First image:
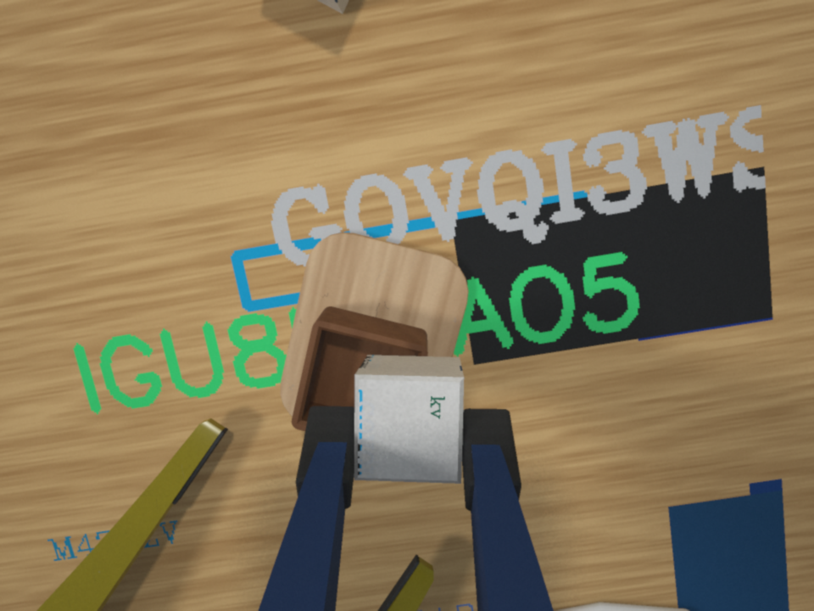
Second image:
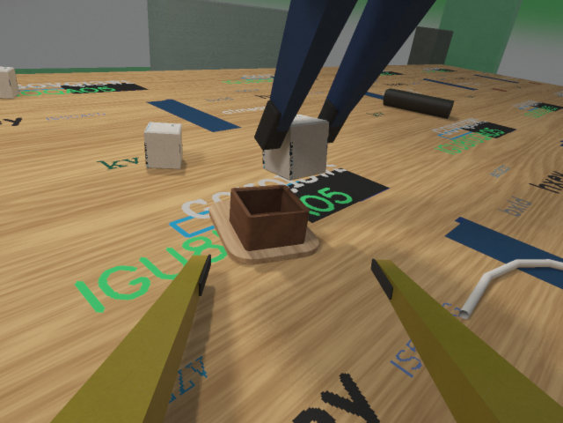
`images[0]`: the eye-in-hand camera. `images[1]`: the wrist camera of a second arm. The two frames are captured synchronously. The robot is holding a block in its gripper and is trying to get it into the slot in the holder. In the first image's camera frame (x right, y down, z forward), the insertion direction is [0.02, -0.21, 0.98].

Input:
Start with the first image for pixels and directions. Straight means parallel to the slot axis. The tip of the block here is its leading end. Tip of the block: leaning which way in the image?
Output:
Right
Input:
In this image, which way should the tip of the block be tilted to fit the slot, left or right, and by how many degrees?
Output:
Left, 2.4 degrees
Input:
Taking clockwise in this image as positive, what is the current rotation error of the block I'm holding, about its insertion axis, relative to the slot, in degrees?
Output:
-13.2°
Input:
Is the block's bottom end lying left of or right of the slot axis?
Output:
right
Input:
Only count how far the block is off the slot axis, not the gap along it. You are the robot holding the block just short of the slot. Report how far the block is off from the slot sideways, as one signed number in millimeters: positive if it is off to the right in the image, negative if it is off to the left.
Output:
+13 mm
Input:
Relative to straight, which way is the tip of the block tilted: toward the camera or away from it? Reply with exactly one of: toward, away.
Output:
away
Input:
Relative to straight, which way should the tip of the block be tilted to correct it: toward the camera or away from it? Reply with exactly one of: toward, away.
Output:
toward
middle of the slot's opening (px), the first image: (358, 388)
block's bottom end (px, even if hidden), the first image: (412, 400)
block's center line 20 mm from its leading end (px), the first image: (409, 425)
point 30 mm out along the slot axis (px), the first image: (343, 439)
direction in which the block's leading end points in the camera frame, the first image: [0.05, -0.09, 1.00]
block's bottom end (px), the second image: (293, 171)
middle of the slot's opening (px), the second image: (269, 199)
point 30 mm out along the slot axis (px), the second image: (275, 134)
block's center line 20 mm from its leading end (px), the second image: (295, 127)
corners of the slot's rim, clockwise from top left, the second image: (235, 189), (283, 186), (304, 209), (252, 214)
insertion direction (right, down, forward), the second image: [-0.11, 0.88, 0.47]
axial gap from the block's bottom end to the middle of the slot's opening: 11 mm
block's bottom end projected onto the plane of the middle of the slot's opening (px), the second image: (290, 193)
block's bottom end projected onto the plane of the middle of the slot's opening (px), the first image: (413, 384)
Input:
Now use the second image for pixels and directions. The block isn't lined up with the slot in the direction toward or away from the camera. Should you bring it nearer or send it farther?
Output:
Nearer
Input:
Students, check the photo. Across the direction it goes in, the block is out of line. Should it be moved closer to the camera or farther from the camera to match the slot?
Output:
Closer
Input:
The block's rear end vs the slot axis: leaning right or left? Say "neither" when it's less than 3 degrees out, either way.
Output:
left
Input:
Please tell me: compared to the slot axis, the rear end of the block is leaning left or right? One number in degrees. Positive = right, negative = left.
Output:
-5.4
